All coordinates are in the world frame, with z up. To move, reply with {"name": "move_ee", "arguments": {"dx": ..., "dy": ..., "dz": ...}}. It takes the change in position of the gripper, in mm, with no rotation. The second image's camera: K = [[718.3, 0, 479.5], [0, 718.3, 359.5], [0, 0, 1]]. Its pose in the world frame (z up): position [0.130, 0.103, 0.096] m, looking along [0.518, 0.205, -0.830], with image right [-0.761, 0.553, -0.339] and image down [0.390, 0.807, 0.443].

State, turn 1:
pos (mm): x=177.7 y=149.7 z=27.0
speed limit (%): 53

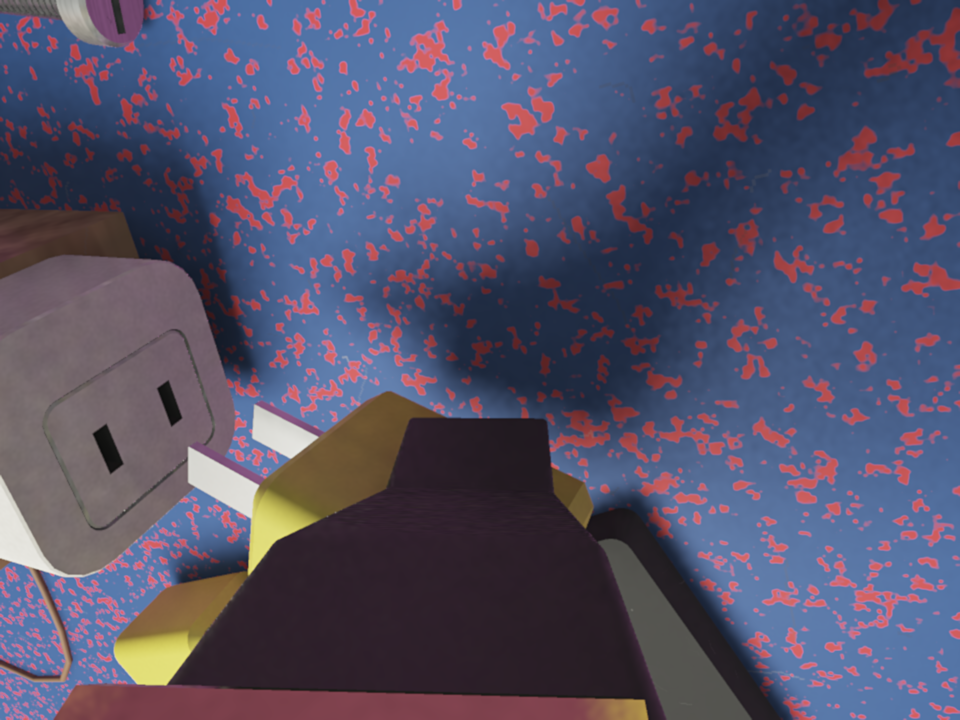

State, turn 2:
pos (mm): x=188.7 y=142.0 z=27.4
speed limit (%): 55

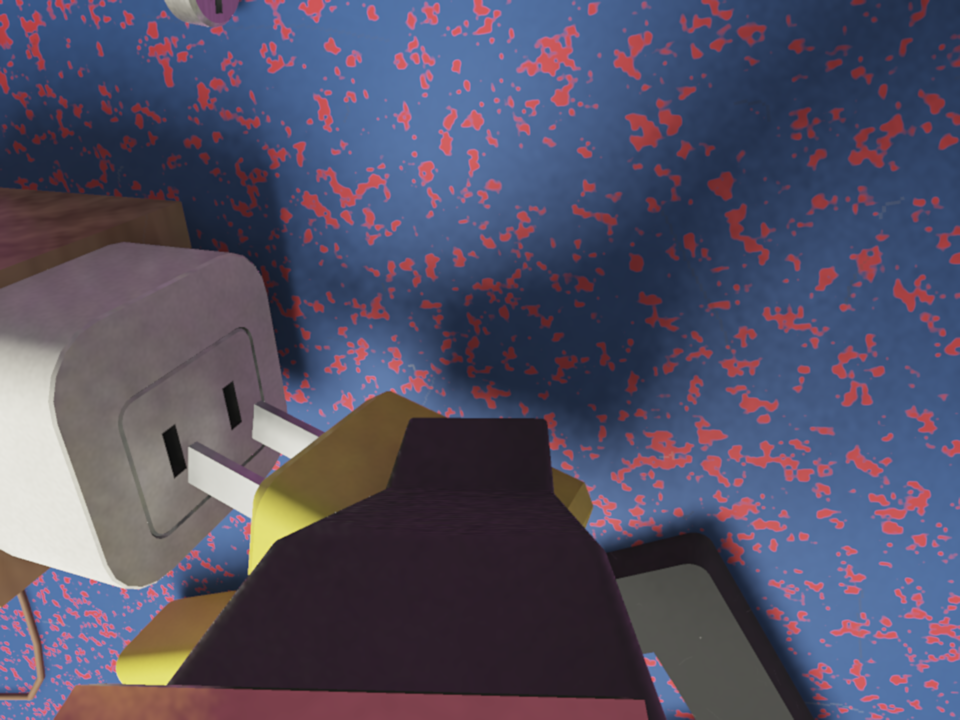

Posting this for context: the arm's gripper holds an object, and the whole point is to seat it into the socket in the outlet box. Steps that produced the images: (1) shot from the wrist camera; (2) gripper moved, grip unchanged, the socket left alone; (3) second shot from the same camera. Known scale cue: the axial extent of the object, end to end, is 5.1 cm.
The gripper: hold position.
{"name": "move_ee", "arguments": {"dx": 0.0, "dy": 0.0, "dz": 0.0}}
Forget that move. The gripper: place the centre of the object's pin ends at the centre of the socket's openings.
{"name": "move_ee", "arguments": {"dx": 3.0, "dy": -2.7, "dz": -0.9}}
